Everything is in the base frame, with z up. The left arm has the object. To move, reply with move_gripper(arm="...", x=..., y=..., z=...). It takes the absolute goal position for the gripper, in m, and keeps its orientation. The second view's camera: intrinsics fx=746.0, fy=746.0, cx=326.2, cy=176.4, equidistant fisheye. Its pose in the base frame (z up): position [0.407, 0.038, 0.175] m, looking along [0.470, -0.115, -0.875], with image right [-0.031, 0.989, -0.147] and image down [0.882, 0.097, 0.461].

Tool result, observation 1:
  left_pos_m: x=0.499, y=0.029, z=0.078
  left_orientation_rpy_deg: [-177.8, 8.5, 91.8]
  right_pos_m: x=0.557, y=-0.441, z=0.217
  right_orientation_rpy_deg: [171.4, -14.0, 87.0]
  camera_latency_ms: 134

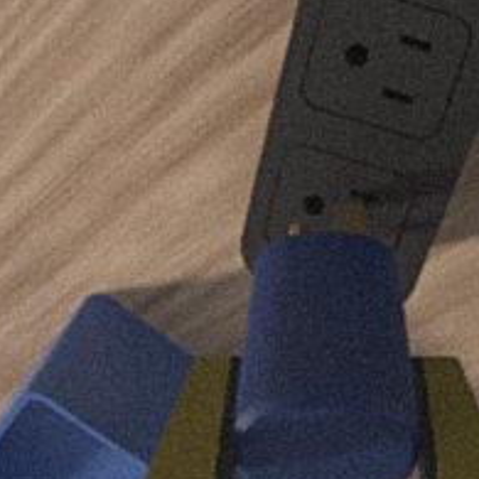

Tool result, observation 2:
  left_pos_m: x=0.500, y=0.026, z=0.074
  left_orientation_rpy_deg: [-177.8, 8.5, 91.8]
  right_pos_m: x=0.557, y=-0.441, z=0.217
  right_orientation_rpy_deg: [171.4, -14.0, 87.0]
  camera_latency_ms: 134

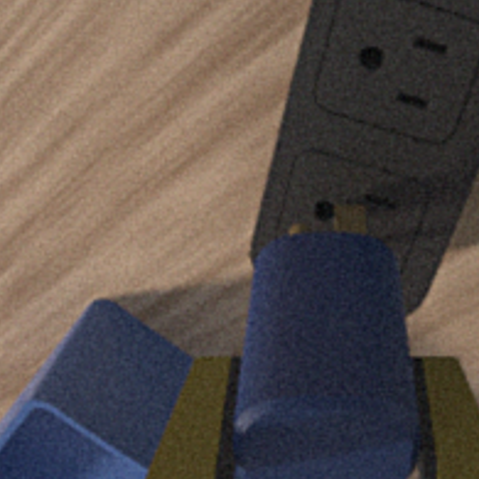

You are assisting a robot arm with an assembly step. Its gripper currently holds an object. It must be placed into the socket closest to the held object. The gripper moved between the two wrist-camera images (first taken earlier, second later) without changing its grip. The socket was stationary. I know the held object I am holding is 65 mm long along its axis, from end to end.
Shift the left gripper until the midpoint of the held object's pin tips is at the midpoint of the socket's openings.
move_gripper(arm="left", x=0.499, y=0.031, z=0.070)
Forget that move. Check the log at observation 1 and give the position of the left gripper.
x=0.499, y=0.029, z=0.078
